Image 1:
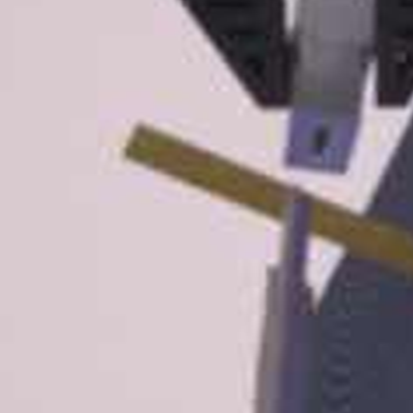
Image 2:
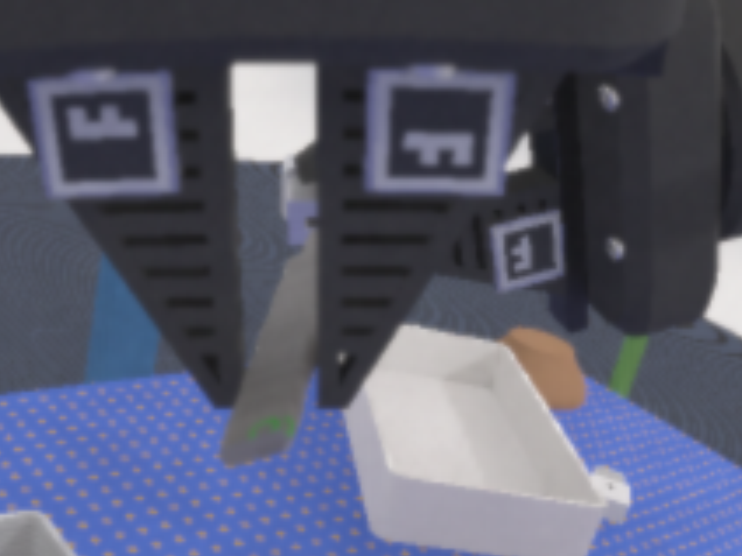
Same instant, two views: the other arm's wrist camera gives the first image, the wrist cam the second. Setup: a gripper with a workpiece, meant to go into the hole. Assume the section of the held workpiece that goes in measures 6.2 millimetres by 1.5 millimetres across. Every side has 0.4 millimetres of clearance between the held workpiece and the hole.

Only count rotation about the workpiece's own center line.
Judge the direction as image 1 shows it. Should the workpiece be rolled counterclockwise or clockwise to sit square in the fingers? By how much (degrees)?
Clockwise, 26°
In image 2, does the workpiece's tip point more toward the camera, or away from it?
Away
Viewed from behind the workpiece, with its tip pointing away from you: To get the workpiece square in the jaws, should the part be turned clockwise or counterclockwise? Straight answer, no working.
Clockwise
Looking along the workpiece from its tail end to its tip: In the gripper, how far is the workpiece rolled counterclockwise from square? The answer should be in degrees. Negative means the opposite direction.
26
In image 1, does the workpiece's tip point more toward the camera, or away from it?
Away
